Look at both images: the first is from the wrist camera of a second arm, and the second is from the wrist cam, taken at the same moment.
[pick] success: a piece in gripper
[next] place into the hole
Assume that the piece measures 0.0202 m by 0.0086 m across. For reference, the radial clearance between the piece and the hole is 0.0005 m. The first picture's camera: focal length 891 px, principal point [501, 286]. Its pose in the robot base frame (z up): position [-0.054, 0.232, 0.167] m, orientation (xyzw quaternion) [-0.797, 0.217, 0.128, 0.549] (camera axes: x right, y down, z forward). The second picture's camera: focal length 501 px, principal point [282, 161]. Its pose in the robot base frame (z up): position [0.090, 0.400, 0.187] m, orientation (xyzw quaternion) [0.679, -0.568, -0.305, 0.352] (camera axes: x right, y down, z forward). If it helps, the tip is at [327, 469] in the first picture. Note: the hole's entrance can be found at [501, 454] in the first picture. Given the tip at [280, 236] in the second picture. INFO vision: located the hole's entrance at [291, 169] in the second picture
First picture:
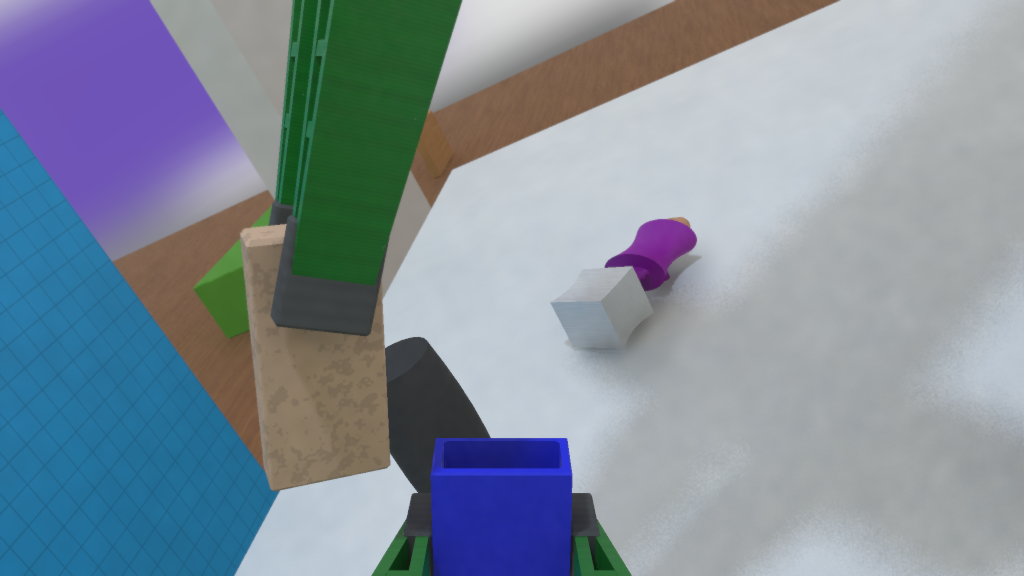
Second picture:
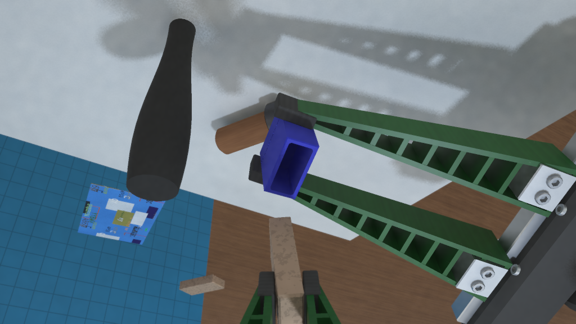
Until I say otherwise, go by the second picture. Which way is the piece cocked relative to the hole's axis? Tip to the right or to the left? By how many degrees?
0°

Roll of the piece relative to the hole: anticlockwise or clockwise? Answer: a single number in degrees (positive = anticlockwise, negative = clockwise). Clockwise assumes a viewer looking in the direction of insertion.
22

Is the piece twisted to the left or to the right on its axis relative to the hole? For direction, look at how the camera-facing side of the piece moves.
left

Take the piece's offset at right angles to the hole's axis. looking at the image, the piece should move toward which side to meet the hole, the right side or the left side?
the right side

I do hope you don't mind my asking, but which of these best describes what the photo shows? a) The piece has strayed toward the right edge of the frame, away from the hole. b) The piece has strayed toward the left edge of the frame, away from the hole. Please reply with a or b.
b

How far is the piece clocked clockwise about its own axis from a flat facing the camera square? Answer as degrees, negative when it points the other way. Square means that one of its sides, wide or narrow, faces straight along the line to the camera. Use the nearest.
5

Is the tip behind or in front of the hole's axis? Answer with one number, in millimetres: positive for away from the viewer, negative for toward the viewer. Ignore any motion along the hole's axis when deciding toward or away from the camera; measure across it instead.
29.4

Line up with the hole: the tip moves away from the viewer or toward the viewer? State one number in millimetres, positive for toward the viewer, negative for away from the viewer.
29.4

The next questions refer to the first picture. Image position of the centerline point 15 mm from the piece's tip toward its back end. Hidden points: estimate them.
[321, 390]

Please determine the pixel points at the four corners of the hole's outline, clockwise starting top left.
[443, 441], [559, 441], [562, 468], [440, 468]

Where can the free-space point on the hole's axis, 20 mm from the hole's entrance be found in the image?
[501, 352]

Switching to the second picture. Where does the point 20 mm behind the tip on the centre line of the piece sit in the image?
[285, 270]

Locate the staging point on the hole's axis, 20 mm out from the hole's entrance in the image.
[297, 199]

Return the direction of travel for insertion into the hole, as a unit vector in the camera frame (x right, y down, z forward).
[-0.09, -0.49, 0.87]

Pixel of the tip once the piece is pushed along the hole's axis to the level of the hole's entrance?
[280, 235]

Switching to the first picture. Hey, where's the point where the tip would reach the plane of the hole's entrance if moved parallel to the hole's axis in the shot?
[328, 475]
